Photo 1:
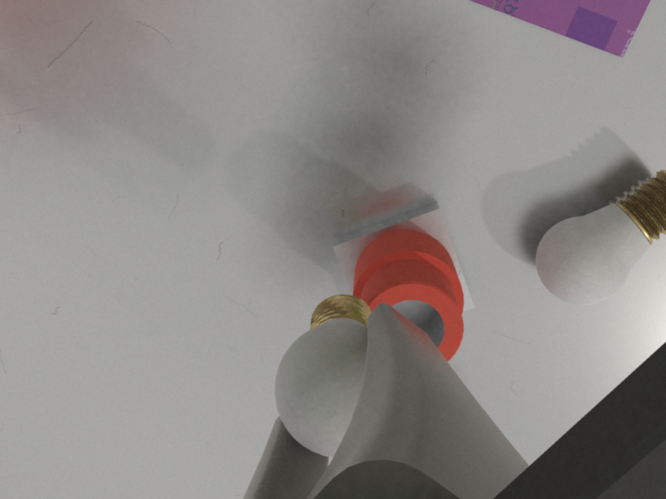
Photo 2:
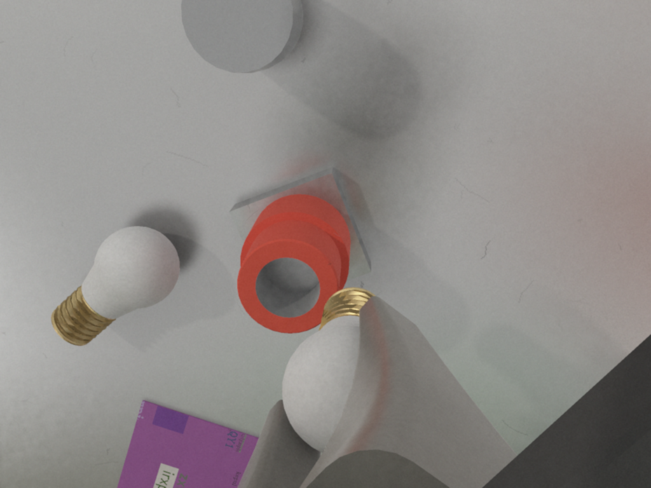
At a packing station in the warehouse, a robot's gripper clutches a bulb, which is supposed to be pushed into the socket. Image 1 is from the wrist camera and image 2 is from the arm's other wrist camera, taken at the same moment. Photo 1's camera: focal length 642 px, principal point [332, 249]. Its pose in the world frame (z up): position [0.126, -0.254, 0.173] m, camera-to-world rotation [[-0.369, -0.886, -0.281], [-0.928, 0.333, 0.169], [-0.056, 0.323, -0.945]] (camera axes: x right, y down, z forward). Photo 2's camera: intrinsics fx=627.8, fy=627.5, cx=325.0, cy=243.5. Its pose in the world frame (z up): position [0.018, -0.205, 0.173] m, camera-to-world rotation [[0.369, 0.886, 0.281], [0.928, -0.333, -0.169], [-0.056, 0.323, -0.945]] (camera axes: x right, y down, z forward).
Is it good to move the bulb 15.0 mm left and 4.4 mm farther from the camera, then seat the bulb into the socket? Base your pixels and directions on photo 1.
No. That move goes the wrong way. Swing the bulb's back end 2 degrees farther from the camera, pivoting on its leading end. Shift the bulb 15.0 mm right and 4.4 mm farther from the camera. Then guide it straight in.
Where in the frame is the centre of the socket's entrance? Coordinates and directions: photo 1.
[411, 330]
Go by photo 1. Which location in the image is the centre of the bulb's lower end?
[342, 322]
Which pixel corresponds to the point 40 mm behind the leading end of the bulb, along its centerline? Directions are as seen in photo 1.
[340, 424]
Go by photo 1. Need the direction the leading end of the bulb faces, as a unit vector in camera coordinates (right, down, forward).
[0.02, -0.28, 0.96]
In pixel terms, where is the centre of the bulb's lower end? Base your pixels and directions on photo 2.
[354, 314]
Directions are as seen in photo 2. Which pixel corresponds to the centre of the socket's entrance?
[287, 288]
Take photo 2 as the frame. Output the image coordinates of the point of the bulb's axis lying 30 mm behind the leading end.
[346, 393]
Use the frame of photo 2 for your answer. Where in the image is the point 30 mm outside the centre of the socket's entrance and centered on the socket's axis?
[268, 352]
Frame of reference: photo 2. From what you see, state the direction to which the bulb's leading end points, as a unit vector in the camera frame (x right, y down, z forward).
[0.09, -0.36, 0.93]
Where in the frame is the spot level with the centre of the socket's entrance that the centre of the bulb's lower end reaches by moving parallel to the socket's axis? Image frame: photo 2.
[354, 304]
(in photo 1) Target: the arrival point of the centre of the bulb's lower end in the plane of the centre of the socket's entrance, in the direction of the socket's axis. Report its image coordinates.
[343, 313]
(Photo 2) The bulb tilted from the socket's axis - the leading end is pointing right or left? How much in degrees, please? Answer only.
right, 1 degree
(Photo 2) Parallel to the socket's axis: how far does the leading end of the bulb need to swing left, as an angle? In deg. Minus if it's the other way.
1
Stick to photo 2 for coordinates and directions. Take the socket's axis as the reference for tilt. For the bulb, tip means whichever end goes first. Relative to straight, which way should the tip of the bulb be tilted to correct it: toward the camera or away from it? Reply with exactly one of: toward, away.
away
